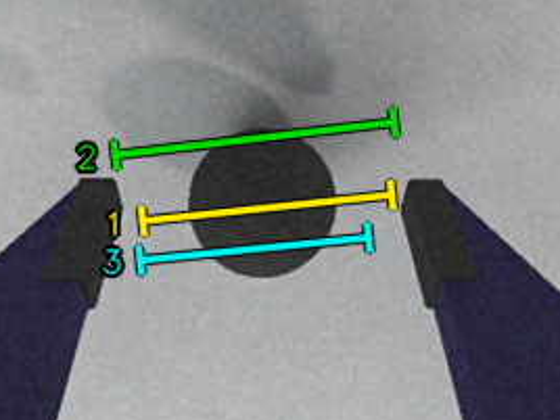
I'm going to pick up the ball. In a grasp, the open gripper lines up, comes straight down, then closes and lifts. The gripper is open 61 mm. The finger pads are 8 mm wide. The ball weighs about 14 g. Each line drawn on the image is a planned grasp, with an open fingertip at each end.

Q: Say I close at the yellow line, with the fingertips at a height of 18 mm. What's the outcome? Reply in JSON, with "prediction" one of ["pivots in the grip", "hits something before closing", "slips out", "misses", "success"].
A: {"prediction": "success"}
